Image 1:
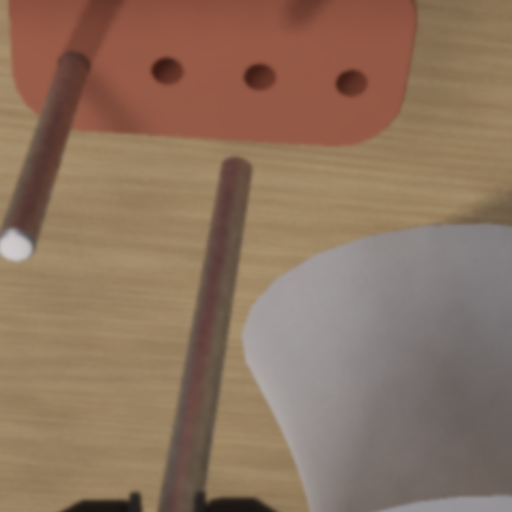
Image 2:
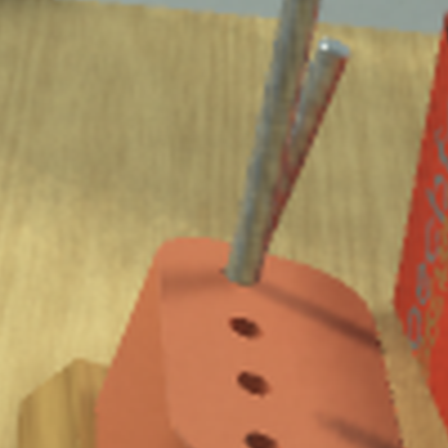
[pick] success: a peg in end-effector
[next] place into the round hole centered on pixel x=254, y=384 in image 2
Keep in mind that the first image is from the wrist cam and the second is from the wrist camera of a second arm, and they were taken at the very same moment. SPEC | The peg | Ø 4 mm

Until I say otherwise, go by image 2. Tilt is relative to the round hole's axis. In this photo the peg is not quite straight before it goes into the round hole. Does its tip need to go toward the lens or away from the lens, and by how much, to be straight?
Away from the lens, 2°

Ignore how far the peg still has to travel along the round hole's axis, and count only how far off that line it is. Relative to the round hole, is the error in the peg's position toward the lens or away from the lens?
Away from the lens

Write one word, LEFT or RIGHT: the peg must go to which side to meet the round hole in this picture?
RIGHT

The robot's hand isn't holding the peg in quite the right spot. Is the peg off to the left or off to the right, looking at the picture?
It's off to the left.

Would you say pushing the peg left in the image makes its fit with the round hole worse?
Yes

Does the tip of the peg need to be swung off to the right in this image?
No.
